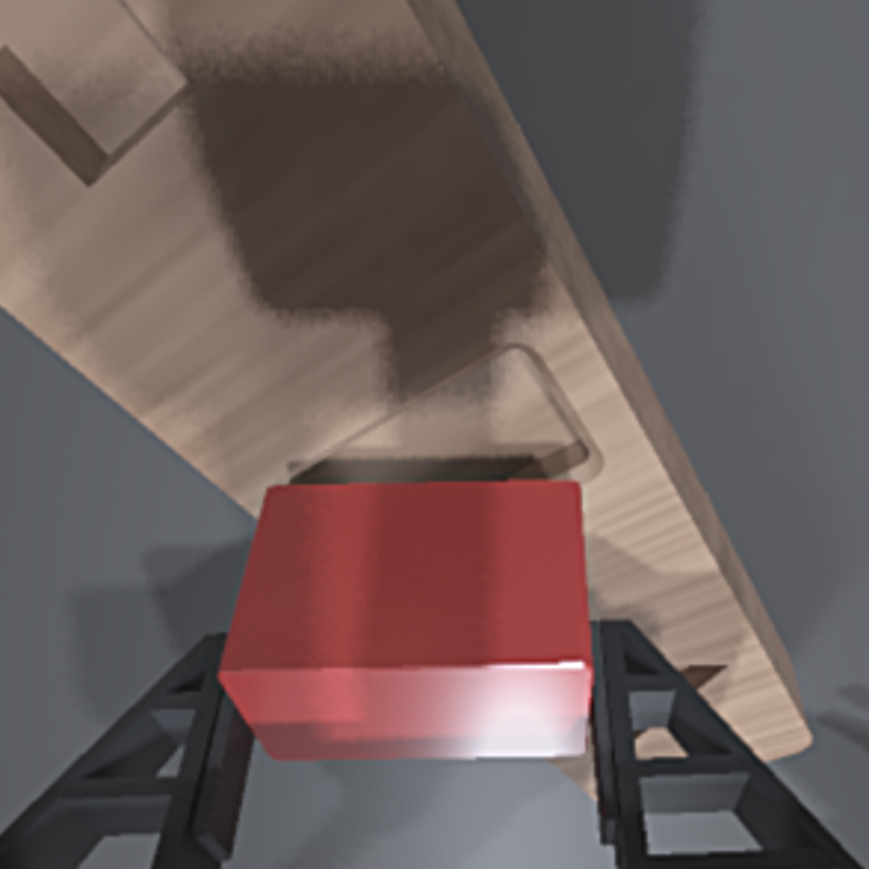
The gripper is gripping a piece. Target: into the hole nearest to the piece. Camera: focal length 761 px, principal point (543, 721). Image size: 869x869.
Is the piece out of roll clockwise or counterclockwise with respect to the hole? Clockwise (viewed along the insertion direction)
Clockwise
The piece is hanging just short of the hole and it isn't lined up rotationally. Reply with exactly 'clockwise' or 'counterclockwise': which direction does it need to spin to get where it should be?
counterclockwise
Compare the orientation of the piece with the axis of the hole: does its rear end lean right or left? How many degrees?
Left, 1.2 degrees
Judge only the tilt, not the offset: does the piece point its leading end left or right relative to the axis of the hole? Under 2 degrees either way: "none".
none
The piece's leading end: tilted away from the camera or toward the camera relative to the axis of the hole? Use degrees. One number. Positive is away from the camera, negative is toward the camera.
-0.9
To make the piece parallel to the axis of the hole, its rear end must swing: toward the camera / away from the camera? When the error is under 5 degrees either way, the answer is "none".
none
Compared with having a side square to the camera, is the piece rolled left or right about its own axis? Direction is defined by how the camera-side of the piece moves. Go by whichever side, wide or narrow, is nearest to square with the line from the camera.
Left
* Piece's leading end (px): (432, 538)
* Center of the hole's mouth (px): (437, 479)
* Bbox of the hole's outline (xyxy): [281, 352, 594, 574]
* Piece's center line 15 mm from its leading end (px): (425, 622)
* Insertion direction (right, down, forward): [-0.04, -0.84, 0.54]
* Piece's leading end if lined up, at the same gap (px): (433, 538)
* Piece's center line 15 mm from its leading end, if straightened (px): (427, 621)
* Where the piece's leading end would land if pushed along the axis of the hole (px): (436, 478)
